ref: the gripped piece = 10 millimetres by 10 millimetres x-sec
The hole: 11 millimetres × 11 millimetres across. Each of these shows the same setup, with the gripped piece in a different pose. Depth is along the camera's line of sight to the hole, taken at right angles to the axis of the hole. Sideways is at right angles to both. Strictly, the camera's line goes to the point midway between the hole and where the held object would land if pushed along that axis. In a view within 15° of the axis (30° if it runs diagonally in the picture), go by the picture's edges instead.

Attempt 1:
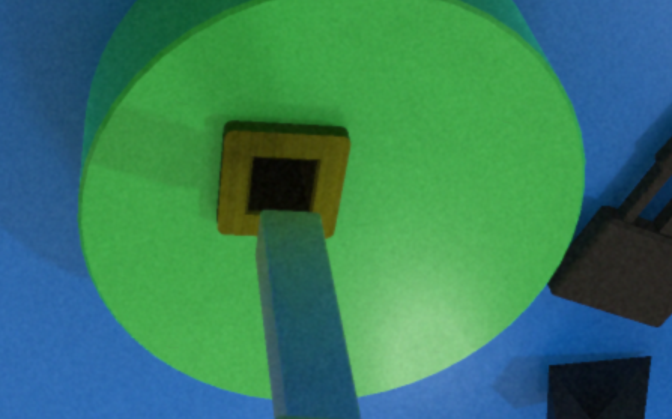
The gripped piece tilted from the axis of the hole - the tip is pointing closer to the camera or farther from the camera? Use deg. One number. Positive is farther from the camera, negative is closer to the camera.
0
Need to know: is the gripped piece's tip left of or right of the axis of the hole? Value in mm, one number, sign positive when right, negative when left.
-0.4
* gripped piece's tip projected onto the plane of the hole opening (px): [281, 197]
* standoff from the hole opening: 10.8 mm

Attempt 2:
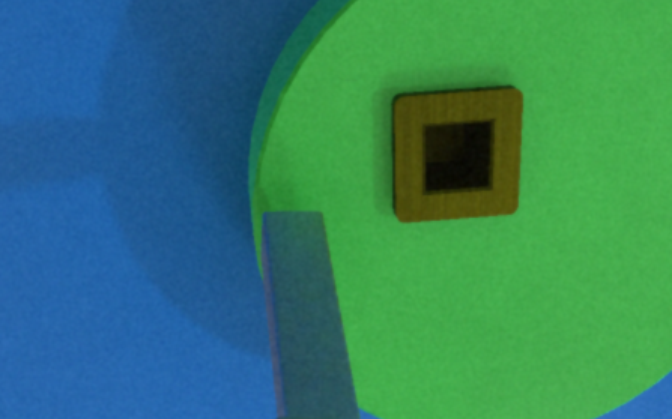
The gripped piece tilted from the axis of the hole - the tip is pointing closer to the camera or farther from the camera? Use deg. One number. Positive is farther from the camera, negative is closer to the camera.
-18
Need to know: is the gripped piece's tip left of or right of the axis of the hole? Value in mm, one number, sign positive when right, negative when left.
-30.5
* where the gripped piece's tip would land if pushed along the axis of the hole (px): [289, 228]
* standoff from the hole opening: 4.2 mm

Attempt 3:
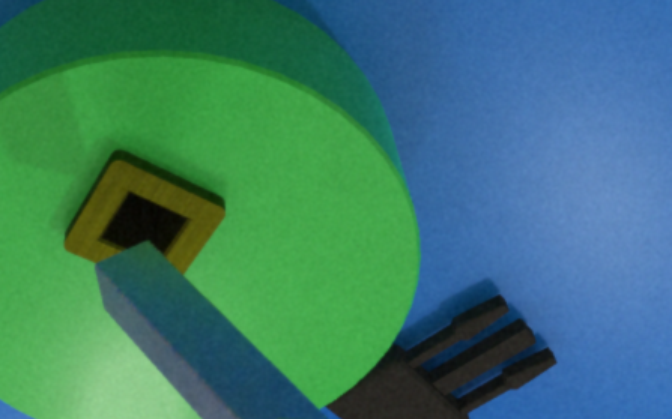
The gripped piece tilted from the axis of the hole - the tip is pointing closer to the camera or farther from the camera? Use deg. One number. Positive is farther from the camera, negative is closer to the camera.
6
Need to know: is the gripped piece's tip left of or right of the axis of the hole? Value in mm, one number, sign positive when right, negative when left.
-2.5
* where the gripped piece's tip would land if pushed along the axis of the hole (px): [129, 223]
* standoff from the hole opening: 14.0 mm

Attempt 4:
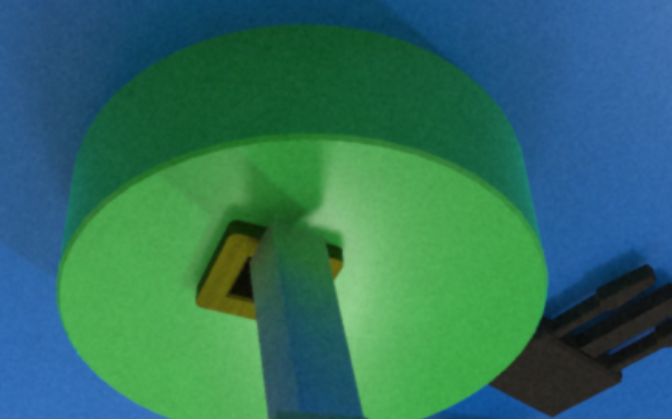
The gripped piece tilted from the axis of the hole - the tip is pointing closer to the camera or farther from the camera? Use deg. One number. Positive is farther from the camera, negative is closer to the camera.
13
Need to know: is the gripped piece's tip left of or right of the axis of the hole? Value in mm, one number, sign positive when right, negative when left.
3.4
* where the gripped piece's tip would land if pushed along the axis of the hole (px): [286, 244]
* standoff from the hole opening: 1.4 mm

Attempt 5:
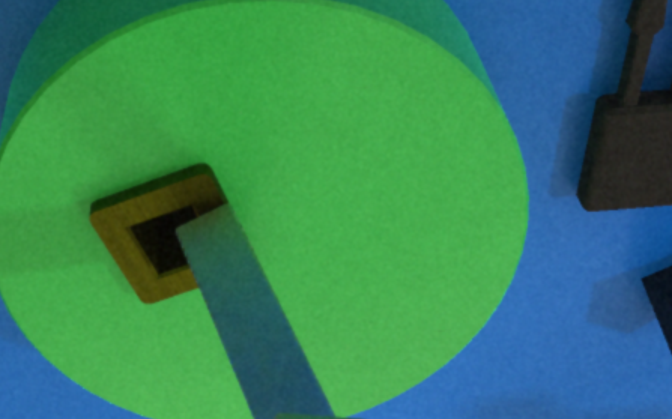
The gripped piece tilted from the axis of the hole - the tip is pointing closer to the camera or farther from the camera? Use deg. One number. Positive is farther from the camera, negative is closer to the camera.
-1
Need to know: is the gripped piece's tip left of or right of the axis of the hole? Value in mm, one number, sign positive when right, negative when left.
6.4
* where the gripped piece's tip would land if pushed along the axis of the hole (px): [213, 230]
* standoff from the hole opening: 1.7 mm

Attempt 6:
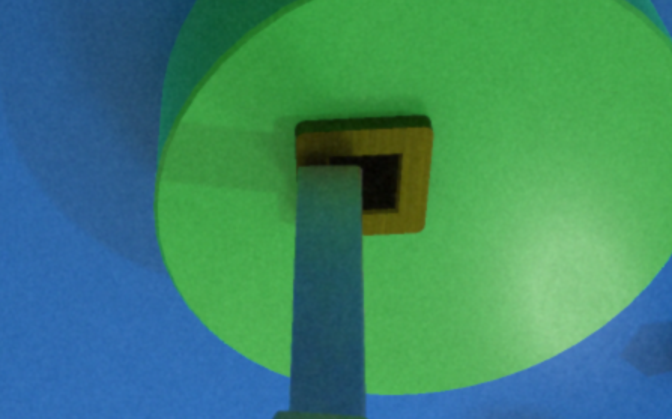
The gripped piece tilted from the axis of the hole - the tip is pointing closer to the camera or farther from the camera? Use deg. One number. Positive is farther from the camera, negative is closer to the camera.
-5
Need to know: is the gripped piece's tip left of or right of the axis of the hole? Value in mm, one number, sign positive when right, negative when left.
-5.5
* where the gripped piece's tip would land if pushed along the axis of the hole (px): [328, 184]
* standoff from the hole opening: 1.5 mm

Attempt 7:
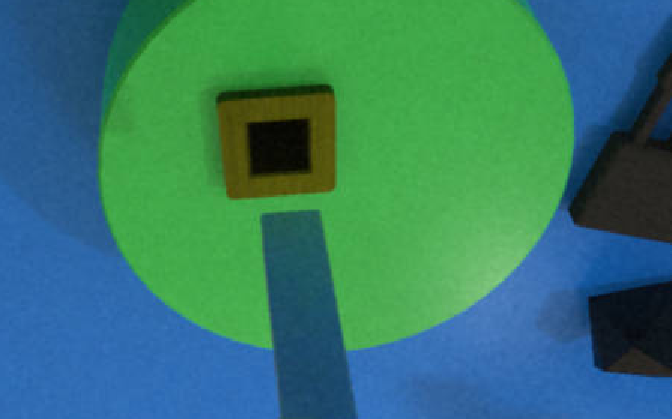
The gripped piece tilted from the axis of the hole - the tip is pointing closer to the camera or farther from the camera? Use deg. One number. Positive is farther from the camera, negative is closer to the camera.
0
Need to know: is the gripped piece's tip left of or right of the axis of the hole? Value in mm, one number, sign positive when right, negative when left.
0.0
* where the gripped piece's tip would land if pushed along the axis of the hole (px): [278, 148]
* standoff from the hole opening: 26.5 mm

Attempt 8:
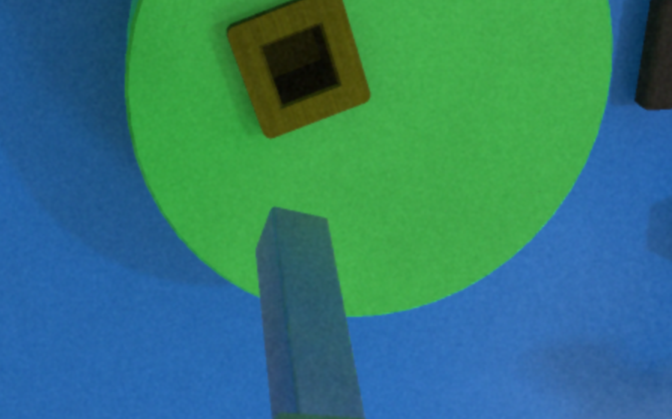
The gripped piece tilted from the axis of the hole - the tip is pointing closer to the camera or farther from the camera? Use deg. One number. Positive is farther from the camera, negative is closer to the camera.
-13
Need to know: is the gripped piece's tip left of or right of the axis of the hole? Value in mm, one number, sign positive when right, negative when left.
-13.5
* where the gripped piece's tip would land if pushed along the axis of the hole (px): [271, 179]
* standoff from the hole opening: 28.0 mm
